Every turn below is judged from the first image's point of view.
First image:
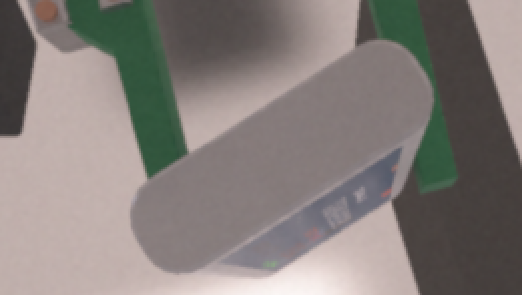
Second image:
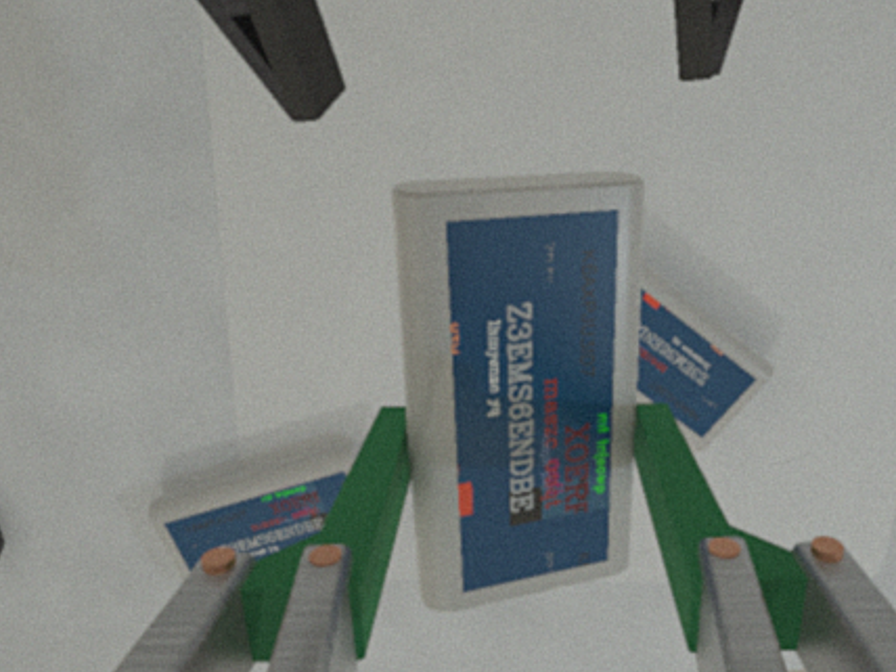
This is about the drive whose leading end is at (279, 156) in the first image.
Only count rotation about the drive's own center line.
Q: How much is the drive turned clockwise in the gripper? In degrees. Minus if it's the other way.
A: -18

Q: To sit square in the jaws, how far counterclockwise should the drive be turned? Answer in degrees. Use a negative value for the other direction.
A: -18

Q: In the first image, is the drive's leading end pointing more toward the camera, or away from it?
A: toward
